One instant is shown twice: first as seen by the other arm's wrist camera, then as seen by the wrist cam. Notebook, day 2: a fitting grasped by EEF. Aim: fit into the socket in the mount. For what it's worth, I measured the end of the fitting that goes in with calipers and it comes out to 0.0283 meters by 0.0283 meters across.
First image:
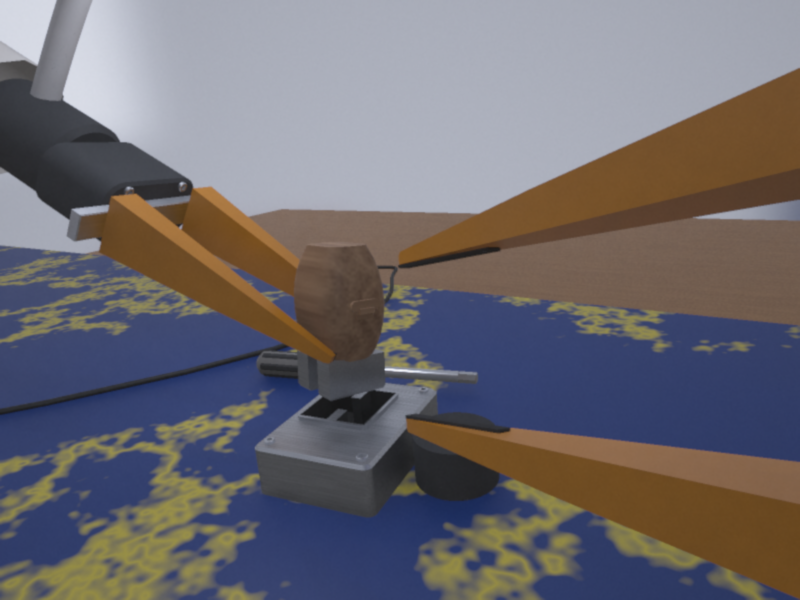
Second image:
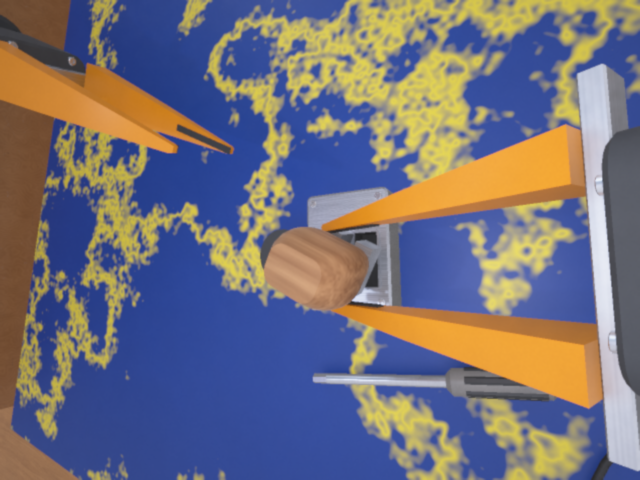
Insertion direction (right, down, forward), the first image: [0.07, 0.96, 0.28]
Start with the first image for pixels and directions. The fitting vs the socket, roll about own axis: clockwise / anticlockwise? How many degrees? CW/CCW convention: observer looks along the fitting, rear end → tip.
Clockwise, 28 degrees
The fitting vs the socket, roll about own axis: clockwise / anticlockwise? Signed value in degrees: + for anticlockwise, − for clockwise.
-28
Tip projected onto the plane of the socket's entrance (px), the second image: (356, 259)
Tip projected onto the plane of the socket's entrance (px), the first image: (343, 402)
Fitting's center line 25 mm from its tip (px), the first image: (339, 332)
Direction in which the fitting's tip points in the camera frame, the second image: [0.46, -0.05, 0.89]
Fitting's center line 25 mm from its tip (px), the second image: (332, 263)
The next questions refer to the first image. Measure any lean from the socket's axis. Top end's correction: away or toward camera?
toward
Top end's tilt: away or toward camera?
away
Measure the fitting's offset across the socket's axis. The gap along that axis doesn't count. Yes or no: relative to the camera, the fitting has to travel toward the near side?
Yes
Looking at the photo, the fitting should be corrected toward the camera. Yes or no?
Yes
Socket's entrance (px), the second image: (351, 260)
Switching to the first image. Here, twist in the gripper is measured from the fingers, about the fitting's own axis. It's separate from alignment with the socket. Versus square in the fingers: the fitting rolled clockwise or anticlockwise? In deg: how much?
Clockwise, 29 degrees
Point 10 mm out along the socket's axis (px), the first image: (347, 383)
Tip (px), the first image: (341, 386)
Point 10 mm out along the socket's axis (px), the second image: (344, 259)
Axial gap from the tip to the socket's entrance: 8.0 mm
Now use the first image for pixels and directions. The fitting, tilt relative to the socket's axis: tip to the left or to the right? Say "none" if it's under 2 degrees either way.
Left
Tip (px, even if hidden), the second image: (350, 259)
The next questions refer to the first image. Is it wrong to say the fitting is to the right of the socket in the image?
Yes
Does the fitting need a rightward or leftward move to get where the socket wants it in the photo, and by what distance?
Rightward, 2.6 mm
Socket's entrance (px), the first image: (349, 403)
